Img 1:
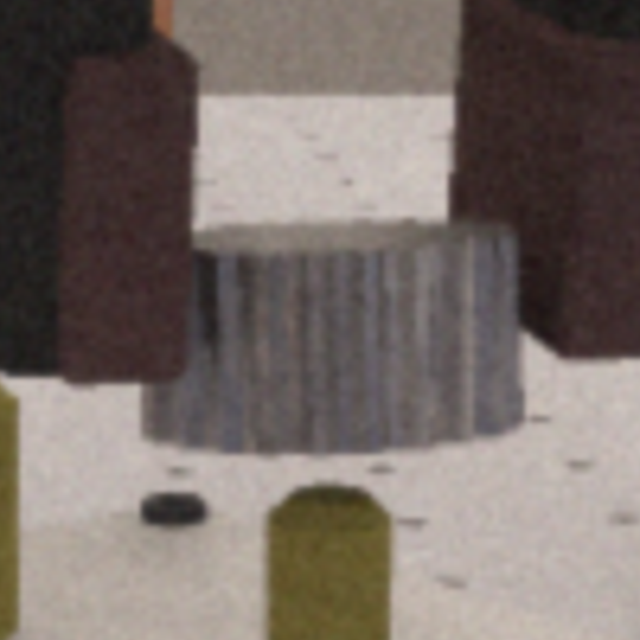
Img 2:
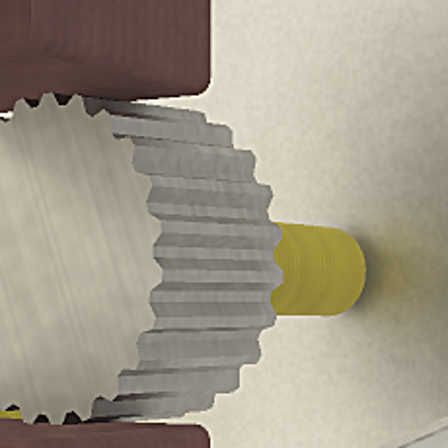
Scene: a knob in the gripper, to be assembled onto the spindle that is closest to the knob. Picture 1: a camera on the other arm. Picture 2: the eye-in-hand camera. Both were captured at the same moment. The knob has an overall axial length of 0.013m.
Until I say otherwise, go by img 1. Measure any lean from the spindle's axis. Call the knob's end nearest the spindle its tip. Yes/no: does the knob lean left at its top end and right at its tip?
yes
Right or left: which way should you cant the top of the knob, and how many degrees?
Right, 2.8 degrees
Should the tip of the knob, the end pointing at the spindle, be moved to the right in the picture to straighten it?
No
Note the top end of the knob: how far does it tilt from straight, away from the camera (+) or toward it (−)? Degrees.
5.9°
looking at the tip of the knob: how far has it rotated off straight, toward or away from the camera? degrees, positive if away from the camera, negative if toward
-5.9°
